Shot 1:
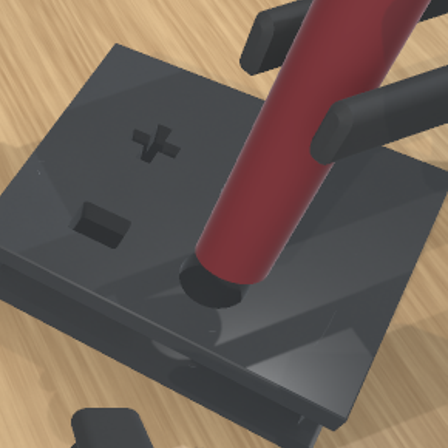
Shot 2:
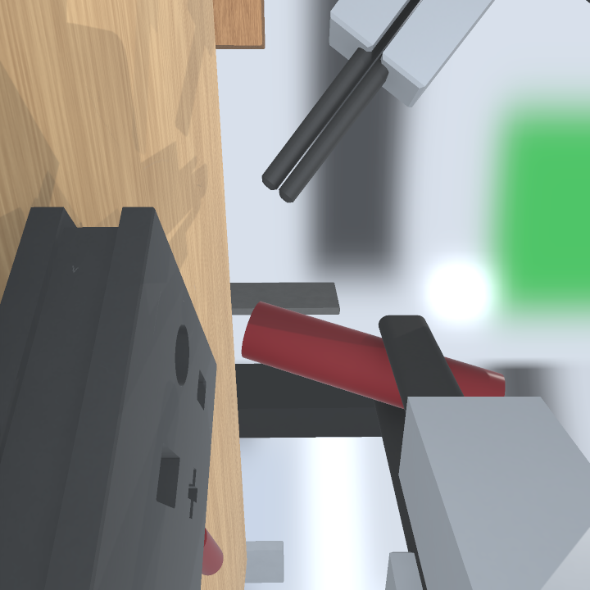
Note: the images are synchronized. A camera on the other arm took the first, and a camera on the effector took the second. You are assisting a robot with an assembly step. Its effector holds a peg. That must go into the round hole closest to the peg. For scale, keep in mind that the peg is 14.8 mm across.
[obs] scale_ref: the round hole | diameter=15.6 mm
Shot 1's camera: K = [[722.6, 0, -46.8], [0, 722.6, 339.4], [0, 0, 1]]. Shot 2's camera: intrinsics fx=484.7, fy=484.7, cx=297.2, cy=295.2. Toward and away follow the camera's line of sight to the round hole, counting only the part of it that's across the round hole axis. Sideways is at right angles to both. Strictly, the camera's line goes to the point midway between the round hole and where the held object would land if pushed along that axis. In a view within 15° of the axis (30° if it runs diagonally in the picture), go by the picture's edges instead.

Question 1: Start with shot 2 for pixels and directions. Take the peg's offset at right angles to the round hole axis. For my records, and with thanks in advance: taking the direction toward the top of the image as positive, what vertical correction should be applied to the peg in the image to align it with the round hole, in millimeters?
-6.3 mm
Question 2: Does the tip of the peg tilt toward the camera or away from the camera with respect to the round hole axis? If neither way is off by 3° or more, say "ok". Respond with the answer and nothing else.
away
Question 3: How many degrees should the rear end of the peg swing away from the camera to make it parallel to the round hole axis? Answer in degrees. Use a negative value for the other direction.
8
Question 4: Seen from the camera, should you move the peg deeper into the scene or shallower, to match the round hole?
Shallower
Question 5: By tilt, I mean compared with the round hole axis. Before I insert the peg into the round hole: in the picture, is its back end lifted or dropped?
Dropped
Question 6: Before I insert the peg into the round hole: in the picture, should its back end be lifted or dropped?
Lifted
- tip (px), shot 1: (231, 258)
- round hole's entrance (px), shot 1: (214, 278)
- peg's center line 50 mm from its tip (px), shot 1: (366, 5)
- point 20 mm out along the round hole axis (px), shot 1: (241, 225)
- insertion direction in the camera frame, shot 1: [0.05, 0.45, 0.89]
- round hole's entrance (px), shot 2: (182, 355)
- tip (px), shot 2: (252, 329)
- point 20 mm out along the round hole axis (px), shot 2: (263, 354)
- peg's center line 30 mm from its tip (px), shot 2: (367, 365)
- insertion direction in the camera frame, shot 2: [-1.00, 0.01, -0.01]
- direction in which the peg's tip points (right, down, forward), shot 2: [-0.95, -0.28, 0.14]
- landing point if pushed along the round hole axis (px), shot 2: (183, 329)
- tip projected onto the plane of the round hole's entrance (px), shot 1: (209, 301)
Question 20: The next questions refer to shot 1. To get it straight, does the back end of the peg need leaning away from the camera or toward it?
Toward the camera
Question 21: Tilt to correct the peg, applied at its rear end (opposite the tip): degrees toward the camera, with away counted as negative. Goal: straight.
19°
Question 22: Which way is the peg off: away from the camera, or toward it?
toward
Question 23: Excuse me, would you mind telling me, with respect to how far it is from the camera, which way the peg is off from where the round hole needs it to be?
Too near the camera
